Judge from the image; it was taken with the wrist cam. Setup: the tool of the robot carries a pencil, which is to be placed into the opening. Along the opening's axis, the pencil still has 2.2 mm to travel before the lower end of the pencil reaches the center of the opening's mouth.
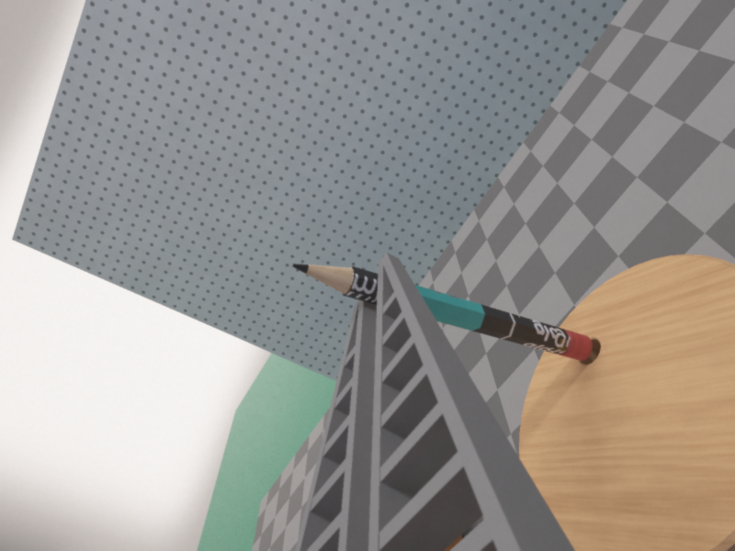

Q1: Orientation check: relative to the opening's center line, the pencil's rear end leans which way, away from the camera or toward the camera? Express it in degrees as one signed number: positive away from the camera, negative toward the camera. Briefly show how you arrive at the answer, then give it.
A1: If it were straight, the pencil would be seen about 53° from end-on
It's seen about 47° from end-on
Its rear end leans 53 - 47 = 6° toward the camera, so its leading end points away from the camera
Answer: -6

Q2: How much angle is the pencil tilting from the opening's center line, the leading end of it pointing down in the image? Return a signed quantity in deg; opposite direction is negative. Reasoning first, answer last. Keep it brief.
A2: Leading end at [584, 348]
50 mm back along its center line: [467, 314]
If it were straight, that would be at [468, 288]
The difference has a component of 23.9 px down in the image
At about 3.06 px/mm, that's 23.9 / 3.06 = 7.8 mm
Its rear end leans asin(7.8 / 50) = 9° that way, so its leading end points up in the image
Answer: -9
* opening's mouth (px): [589, 351]
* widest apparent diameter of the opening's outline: 27 px
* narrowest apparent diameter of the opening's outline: 18 px
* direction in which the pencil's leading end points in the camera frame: [0.89, 0.27, 0.36]
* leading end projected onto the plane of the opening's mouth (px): [589, 351]
